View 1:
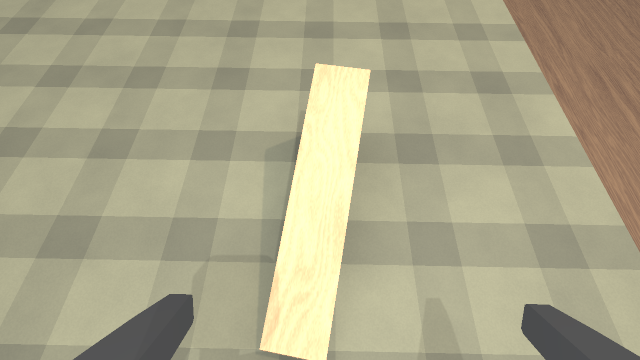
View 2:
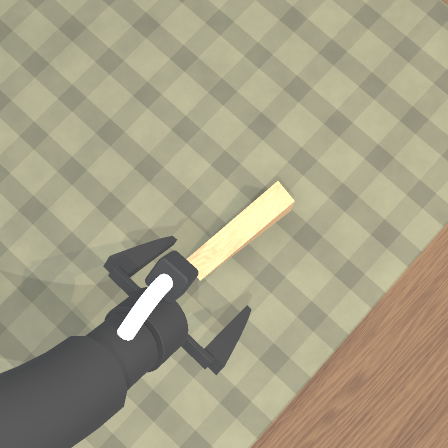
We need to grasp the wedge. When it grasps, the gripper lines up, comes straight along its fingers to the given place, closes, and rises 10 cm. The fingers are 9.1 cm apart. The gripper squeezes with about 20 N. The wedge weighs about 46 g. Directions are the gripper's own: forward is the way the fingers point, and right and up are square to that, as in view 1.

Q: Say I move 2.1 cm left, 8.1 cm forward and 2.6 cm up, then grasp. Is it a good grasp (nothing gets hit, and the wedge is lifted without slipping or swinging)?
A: Yes.

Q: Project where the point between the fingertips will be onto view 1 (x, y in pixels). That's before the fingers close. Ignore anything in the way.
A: [301, 169]

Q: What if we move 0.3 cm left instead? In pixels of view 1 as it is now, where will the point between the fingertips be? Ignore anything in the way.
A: [347, 311]

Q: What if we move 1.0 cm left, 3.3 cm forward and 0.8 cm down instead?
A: [321, 279]
